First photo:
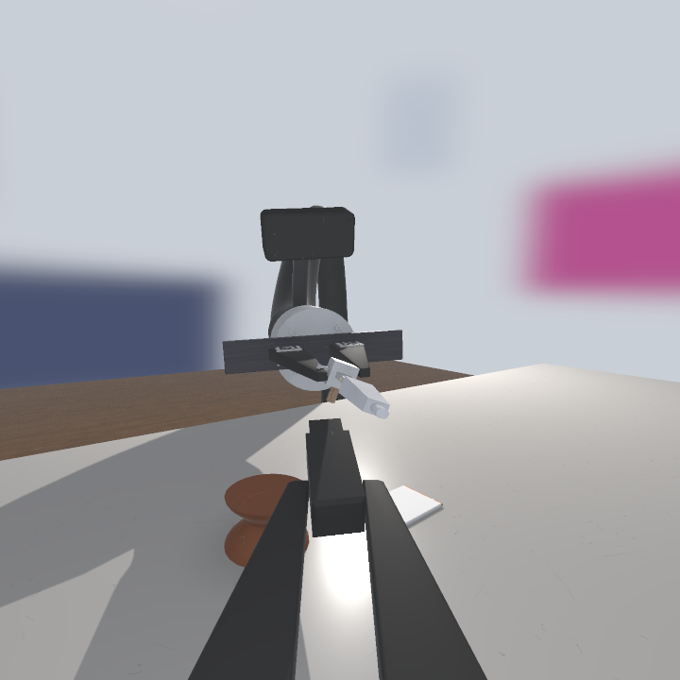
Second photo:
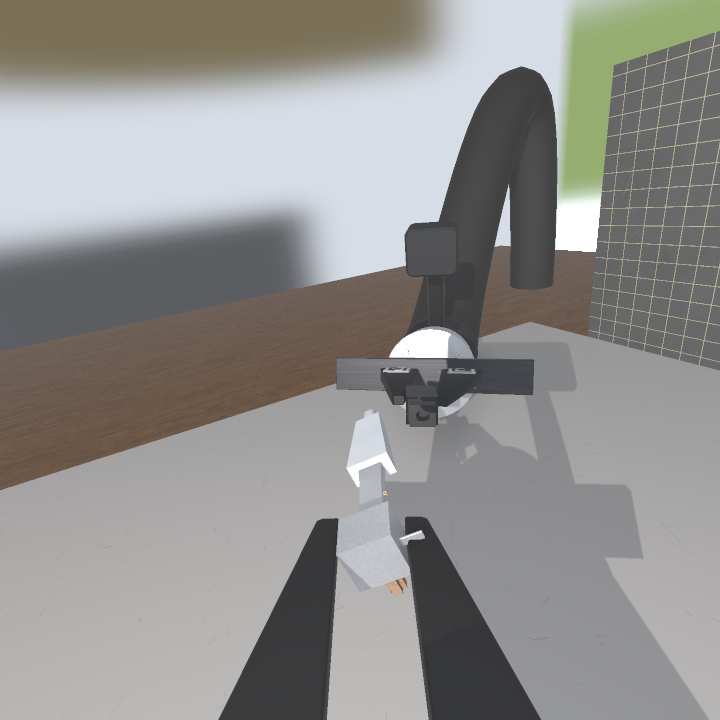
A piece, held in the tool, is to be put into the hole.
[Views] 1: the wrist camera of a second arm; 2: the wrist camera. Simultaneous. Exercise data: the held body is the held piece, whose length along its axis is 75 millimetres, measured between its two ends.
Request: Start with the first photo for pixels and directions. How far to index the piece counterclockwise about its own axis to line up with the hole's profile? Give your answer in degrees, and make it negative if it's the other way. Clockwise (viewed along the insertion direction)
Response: -24
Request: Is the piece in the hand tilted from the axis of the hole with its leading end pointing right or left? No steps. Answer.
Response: right
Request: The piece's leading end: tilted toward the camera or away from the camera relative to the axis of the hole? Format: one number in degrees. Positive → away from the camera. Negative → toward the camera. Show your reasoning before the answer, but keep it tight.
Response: Leading end at (382, 413)
50 mm back along its center line: (349, 382)
If it were straight, that would be at (358, 356)
The difference has a component of 20.4 px away from the camera
At about 1.83 px/mm, that's 20.4 / 1.83 = 11.1 mm
Its tail end leans asin(11.1 / 50) = 13° that way, so its leading end points toward the camera
=> -13
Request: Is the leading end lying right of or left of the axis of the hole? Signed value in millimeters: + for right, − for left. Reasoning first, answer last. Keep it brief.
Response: Leading end at (382, 413), hole at (324, 430)
Gap along the axis ≈ 4.7 mm
Pushed straight in, it lands at (385, 421)
Its miss has a component of 61.1 px right
Scale that way ≈ 2.86 px/mm
Offset = 61.1 / 2.86 = 21.4 mm
=> 21.4
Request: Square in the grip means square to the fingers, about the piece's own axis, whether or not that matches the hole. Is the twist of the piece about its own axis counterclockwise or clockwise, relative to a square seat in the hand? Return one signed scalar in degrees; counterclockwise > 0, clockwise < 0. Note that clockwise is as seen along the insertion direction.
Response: 24
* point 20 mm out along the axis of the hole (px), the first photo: (320, 400)
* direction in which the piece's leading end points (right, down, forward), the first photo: [0.22, 0.12, -0.97]
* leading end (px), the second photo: (369, 413)
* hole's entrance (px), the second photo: (422, 416)
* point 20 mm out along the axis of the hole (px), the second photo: (424, 429)
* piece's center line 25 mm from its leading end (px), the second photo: (371, 447)
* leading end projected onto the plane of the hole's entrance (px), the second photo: (370, 410)
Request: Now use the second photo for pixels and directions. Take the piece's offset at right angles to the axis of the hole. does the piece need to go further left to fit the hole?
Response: no
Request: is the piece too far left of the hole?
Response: yes
